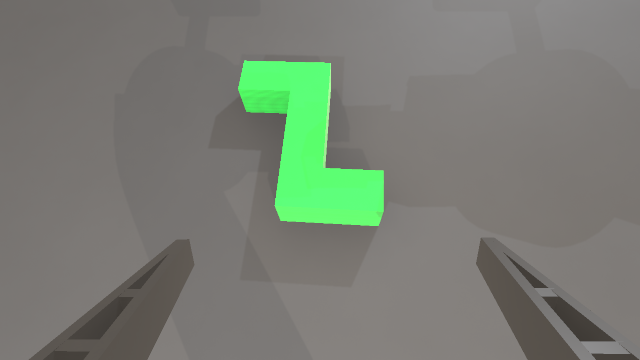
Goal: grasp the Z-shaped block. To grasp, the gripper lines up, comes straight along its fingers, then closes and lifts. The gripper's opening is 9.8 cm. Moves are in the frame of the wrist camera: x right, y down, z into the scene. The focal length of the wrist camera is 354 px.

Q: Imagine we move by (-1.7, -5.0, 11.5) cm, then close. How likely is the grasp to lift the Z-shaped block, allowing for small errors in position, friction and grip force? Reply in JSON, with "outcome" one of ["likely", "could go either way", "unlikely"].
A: {"outcome": "unlikely"}

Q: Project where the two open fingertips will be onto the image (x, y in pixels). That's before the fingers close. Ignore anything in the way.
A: (228, 143) and (375, 140)

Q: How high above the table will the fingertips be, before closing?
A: 3.1 cm
